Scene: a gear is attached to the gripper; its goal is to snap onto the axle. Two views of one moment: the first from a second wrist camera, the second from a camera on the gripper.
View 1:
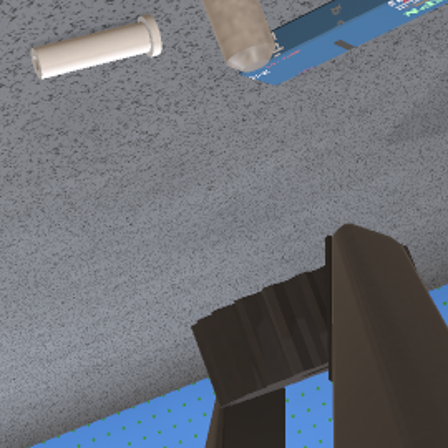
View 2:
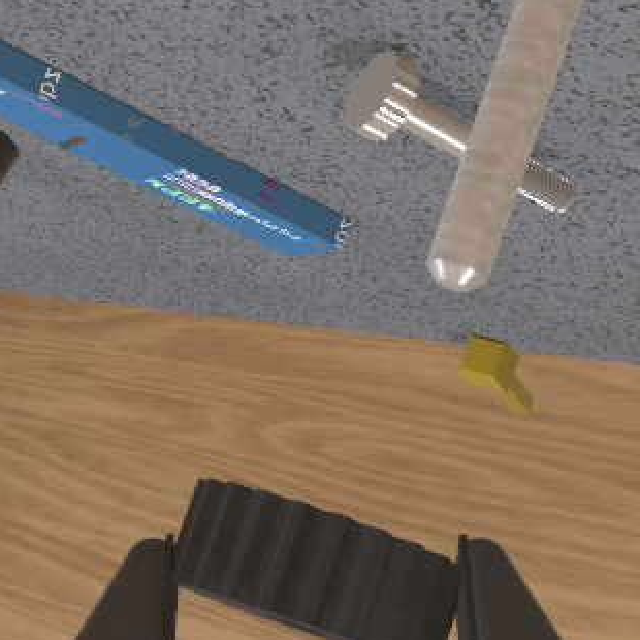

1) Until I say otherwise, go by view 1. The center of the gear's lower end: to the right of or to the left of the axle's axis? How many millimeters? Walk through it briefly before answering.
Leading end at (299, 287), axle at (255, 66)
Gap along the axis ≈ 21.7 mm
Pushed straight on, it lands at (219, 80)
Its miss has a component of 38.5 px to the left
Scale that way ≈ 10.24 px/mm
Offset = 38.5 / 10.24 = 3.8 mm
Answer: 3.8 mm left
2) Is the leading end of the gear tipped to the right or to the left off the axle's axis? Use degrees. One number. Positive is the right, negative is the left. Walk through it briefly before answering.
Leading end at (299, 287)
10 mm back along its center line: (337, 386)
If it were straight, that would be at (337, 386)
The difference has a component of 0.4 px to the left
At about 10.65 px/mm, that's 0.4 / 10.65 = 0.0 mm
Its rear end leans asin(0.0 / 10) = 0° that way
Answer: 0
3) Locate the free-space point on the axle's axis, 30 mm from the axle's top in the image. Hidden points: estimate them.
(368, 355)
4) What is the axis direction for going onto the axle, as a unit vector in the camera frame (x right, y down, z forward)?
[-0.36, -0.92, 0.16]
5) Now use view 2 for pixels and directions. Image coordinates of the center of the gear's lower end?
(332, 527)
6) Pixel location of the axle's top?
(452, 285)
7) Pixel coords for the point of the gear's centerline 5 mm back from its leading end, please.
(311, 589)
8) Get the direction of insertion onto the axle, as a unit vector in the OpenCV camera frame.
[0.33, -0.93, 0.14]
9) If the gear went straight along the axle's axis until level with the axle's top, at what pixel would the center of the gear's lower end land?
(422, 266)
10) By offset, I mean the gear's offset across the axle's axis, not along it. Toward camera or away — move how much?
2.6 mm away from the camera.
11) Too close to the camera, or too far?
Too close.
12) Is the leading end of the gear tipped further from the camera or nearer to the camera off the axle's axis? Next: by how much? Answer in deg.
0°
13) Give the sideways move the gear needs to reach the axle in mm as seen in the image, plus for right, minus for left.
+2.7 mm
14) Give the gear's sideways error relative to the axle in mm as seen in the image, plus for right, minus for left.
-2.7 mm
